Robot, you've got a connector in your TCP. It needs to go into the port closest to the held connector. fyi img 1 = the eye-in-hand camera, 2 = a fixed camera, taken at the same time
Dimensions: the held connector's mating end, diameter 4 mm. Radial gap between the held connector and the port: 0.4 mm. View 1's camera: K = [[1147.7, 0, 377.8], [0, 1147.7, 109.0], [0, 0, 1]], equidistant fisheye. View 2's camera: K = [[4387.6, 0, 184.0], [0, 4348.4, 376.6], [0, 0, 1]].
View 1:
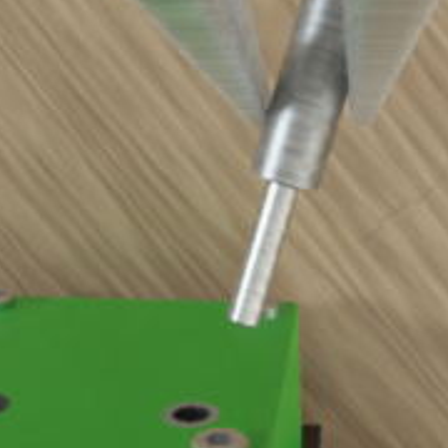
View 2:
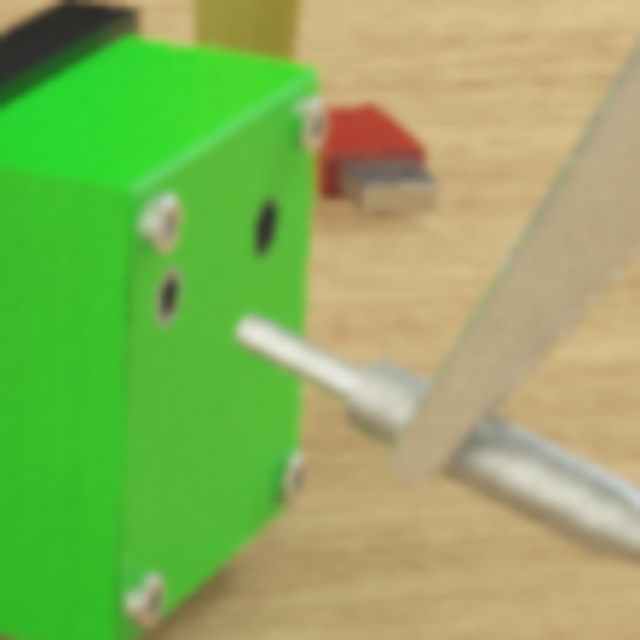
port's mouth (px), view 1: [191, 414]
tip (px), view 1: [242, 323]
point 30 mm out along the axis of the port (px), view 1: [178, 178]
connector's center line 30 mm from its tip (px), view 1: [314, 79]
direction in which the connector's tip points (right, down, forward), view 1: [-0.29, 0.96, 0.04]
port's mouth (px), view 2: [168, 296]
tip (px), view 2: [245, 330]
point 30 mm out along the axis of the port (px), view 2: [418, 344]
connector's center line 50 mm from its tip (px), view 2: [607, 517]
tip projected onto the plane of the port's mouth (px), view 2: [142, 310]
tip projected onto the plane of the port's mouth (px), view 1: [246, 417]
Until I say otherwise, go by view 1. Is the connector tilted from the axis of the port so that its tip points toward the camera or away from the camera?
toward
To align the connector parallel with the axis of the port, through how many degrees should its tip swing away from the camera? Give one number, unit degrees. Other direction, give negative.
6
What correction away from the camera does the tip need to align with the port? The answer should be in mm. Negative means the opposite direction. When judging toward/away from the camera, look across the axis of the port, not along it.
2
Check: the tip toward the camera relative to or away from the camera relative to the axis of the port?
toward
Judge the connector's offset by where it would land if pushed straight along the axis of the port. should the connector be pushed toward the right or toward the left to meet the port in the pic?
toward the left
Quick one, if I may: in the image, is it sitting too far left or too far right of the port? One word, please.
right
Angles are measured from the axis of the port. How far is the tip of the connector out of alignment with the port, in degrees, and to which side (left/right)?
18 degrees, left
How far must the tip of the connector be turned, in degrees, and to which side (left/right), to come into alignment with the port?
18 degrees, right
